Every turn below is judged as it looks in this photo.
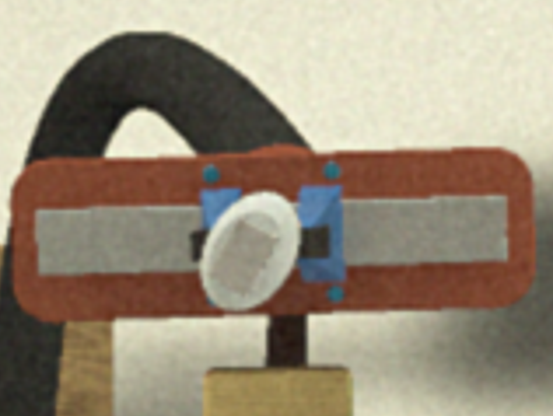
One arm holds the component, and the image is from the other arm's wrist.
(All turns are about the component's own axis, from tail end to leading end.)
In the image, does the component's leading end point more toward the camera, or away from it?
toward

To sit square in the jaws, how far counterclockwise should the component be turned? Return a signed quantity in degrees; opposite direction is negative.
+30

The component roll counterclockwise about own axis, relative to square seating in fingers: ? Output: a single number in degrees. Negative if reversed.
-30
